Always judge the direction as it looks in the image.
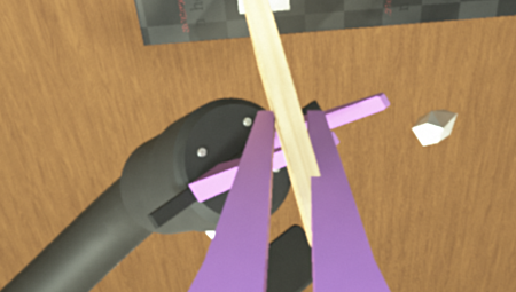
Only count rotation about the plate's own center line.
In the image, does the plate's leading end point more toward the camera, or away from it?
Away

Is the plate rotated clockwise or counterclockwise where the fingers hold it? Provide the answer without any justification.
Counterclockwise

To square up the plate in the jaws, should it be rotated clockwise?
Yes
